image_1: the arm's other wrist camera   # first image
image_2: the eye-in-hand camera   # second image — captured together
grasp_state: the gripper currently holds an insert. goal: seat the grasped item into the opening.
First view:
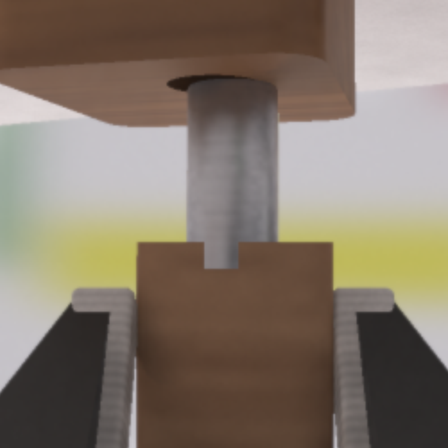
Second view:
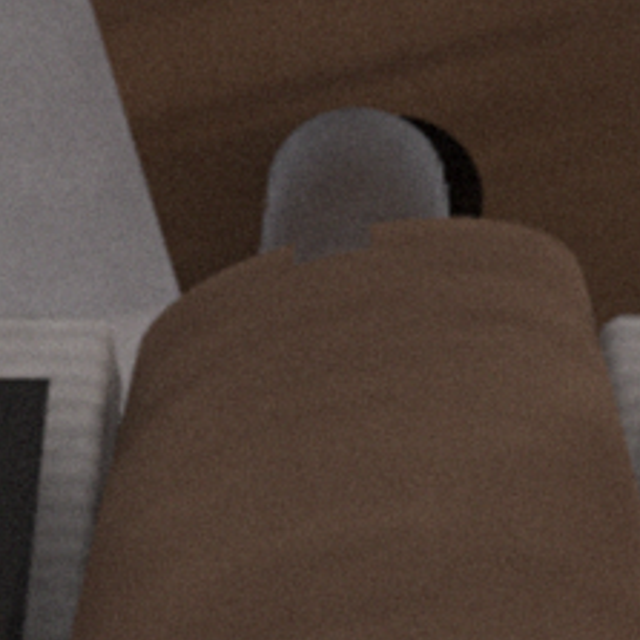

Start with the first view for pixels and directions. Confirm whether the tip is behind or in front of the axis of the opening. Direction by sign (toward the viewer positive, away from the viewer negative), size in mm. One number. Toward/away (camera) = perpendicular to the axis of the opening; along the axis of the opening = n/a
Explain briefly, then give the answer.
The first view: tip at (232, 87), opening at (214, 84)
The second view: tip at (356, 188), opening at (392, 201)
Let g be the gap along the axis, d the offset away from the first view's camera, and s the offset to the right in the first view
s ≈ 2.2 mm
In the first view it looks 0.3 mm out along the axis: 0.98 g + 0.2 d = 0.3
In the second view it looks -0.9 mm out along the axis: 0.38 g - 0.92 d - 0.06 s = -0.9
Solving: g = 0.1 mm, d = 0.9 mm
Answer: -0.9

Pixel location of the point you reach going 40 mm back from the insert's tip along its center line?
(232, 423)

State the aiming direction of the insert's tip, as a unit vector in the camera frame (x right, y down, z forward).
[0.00, -1.00, 0.04]

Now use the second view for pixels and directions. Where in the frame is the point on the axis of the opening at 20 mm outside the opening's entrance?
(398, 346)

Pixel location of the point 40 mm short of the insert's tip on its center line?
(357, 542)

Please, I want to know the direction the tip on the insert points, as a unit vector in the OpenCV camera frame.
[0.00, -0.34, 0.94]

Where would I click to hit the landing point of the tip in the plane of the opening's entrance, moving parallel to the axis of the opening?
(356, 187)

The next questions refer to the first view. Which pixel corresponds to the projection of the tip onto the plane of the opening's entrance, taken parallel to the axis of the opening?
(232, 86)

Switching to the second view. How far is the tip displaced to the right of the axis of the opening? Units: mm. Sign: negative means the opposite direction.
-2.2
